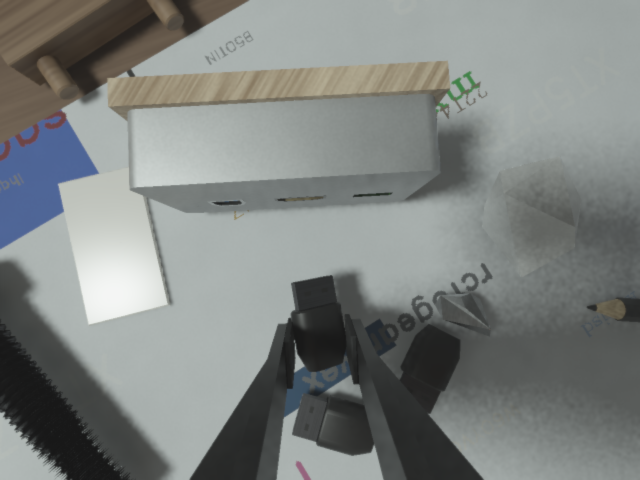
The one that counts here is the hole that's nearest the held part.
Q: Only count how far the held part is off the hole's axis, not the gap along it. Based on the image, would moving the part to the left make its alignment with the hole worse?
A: No

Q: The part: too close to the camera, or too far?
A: Too far

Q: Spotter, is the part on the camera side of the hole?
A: No

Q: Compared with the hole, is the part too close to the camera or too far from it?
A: Too far

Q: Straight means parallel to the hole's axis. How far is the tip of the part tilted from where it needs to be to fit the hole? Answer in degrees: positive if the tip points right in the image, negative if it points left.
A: -6°

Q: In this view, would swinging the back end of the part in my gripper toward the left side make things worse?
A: No
